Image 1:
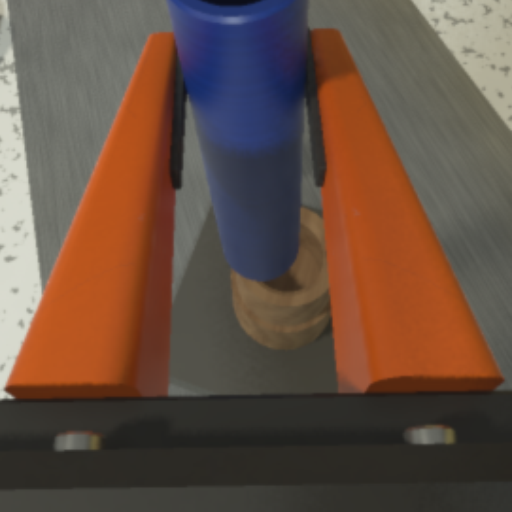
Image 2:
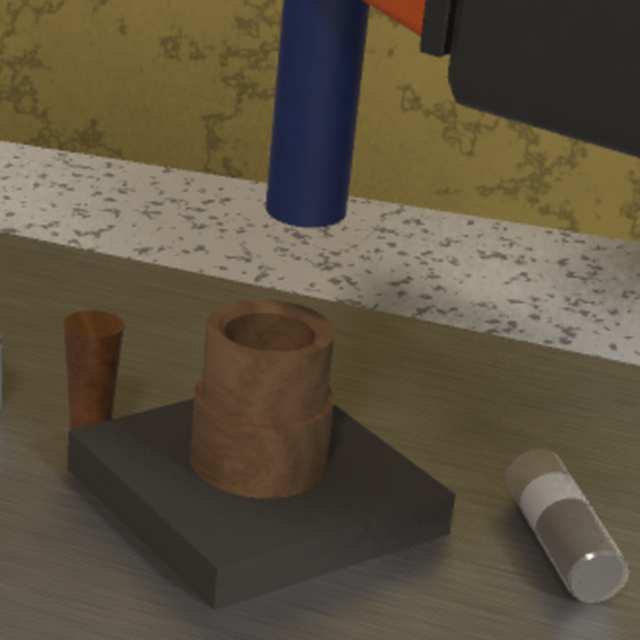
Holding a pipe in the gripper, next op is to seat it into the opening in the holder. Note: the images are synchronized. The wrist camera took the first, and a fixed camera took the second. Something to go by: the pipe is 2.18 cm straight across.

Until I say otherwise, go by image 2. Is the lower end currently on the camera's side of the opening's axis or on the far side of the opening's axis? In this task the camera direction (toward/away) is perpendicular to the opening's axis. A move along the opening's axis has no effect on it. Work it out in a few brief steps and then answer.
Image 2: lower end at (305, 209), opening at (270, 327)
Image 1: lower end at (260, 242), opening at (286, 252)
Let g be the gap along the axis, d the offset away from image 2's camera, and s the offset to the right in image 2
s ≈ 6.8 mm
In image 2 it looks 32.1 mm out along the axis: 0.89 g + 0.45 d = 32.1
In image 1 it looks -7.5 mm across the axis (right is positive): 0.74 d + 0.68 s = -7.5
Solving: g = 44.4 mm, d = -16.4 mm
=> Camera's side
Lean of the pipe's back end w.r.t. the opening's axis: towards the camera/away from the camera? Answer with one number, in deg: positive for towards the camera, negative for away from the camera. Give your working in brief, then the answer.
If it were straight, the pipe would be seen about 67° from end-on
It's seen about 64° from end-on
Its back end leans 67 - 64 = 3° towards the camera, so its lower end points away from the camera
=> 3
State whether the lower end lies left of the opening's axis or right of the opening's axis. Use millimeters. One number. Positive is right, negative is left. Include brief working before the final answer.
Lower end at (305, 209), opening at (270, 327)
Gap along the axis ≈ 44.1 mm
Pushed straight in, it lands at (291, 355)
Its miss has a component of 24.0 px right
Scale that way ≈ 3.53 px/mm
Offset = 24.0 / 3.53 = 6.8 mm
=> 6.8
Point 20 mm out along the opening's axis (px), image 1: (288, 228)
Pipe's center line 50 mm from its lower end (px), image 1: (252, 154)
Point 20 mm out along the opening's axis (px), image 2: (275, 264)
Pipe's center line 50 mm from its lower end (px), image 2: (323, 30)
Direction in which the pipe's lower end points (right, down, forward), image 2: [-0.04, 0.83, 0.55]
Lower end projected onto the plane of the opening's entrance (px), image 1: (260, 295)
